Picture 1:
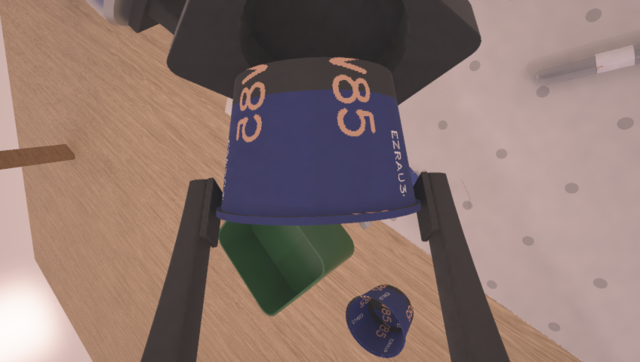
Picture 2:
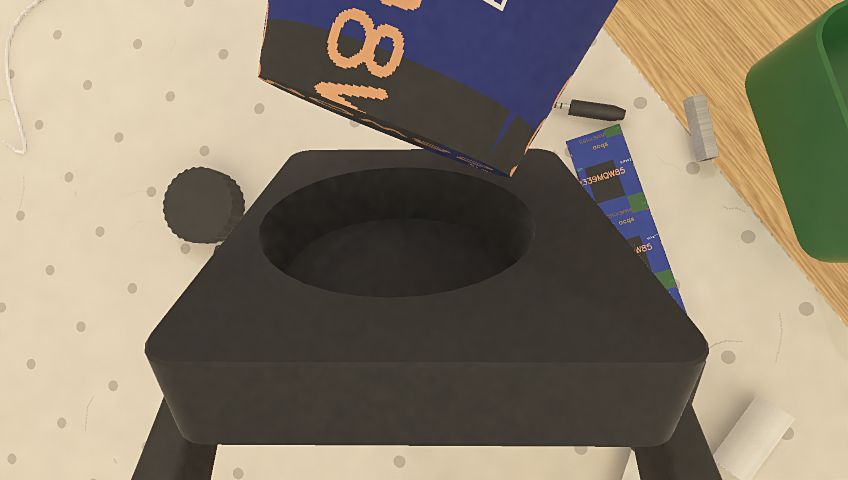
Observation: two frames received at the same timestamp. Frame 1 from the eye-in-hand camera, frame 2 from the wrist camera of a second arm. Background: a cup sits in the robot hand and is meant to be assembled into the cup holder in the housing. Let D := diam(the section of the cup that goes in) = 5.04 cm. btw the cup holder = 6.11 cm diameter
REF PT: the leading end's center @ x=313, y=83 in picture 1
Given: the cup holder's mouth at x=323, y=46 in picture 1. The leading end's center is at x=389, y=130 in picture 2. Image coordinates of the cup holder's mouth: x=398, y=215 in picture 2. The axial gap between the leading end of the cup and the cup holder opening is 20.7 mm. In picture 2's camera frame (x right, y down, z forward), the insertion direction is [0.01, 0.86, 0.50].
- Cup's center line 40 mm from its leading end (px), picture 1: x=318, y=204
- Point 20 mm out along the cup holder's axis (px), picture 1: x=323, y=88
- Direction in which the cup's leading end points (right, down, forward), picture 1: [-0.04, -1.00, -0.04]
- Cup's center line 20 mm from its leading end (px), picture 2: x=426, y=28
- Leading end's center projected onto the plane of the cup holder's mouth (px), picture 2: x=393, y=224
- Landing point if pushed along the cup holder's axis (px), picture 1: x=314, y=39
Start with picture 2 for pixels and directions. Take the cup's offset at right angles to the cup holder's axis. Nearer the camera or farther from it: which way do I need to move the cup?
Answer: Farther from it.
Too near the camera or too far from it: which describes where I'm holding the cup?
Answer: Too near the camera.
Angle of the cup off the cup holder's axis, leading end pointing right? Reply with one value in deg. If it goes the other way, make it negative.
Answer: -23
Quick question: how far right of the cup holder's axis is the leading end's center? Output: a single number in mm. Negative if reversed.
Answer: -1
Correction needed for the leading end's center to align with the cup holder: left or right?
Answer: Right
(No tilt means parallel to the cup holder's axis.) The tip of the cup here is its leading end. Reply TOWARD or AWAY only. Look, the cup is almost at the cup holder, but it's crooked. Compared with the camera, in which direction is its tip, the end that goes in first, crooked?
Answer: TOWARD
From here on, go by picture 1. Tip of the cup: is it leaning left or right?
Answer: Left.
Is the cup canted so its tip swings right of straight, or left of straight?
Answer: Left
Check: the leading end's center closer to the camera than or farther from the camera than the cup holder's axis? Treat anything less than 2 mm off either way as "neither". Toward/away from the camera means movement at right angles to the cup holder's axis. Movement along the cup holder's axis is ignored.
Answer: Closer
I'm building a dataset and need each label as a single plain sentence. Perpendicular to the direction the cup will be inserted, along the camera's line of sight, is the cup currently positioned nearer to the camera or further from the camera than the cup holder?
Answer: It is positioned nearer to the camera.
